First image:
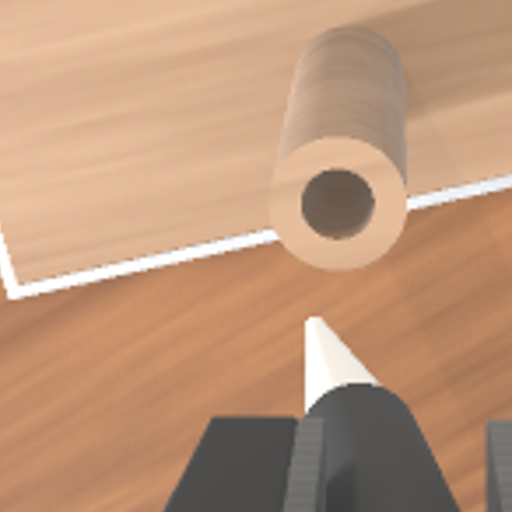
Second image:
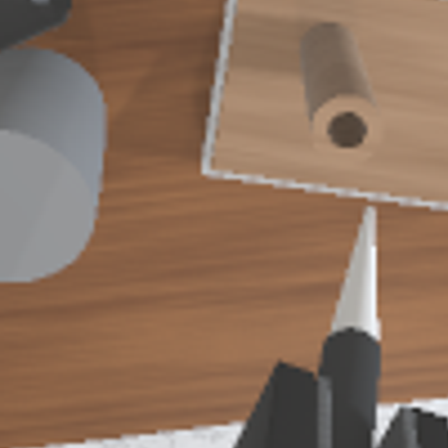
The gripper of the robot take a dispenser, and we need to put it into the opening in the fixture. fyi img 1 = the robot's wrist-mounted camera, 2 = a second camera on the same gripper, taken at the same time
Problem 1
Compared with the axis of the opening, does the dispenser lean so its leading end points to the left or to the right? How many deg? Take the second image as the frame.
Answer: right, 10 degrees

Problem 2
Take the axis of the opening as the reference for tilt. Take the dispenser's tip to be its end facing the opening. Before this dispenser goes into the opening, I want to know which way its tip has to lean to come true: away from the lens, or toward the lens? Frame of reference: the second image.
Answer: Away from the lens

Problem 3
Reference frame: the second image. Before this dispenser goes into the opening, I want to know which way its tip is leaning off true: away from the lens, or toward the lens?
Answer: Toward the lens

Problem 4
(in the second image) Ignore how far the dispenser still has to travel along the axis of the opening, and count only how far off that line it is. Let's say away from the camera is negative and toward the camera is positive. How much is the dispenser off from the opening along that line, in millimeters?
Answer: -0.9 mm

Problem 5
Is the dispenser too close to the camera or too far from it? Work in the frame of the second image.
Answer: Too far
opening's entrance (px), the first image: (337, 204)
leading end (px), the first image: (315, 324)
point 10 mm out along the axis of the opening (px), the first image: (335, 228)
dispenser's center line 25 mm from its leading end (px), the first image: (335, 379)
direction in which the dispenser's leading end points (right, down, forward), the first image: [-0.09, -0.21, 0.97]
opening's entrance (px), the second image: (347, 130)
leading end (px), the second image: (369, 210)
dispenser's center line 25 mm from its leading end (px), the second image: (361, 278)
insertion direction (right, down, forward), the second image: [-0.12, -0.33, 0.94]
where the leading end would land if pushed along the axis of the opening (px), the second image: (351, 133)
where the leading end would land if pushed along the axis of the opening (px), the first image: (328, 201)
